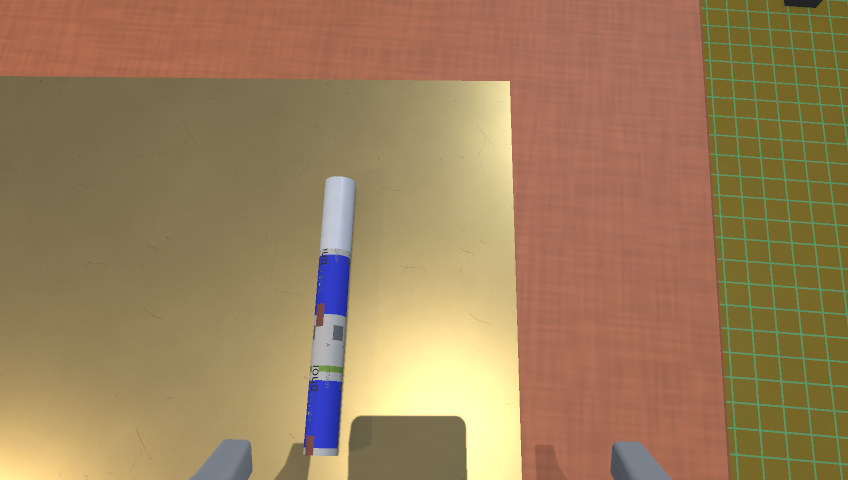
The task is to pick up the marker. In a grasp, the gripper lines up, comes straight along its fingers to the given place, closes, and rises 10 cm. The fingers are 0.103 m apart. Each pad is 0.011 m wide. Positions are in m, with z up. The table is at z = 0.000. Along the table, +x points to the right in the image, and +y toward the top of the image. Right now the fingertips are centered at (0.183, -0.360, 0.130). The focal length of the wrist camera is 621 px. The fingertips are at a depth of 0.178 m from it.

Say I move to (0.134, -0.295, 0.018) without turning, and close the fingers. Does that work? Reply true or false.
false

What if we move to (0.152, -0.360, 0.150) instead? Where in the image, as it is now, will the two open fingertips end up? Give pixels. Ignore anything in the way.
(109, 459) and (511, 461)

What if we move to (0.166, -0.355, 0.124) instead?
(200, 439) and (546, 441)

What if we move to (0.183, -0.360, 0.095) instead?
(279, 454) and (582, 456)

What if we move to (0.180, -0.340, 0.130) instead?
(247, 385) and (595, 387)

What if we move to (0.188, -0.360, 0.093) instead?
(295, 454) and (595, 456)
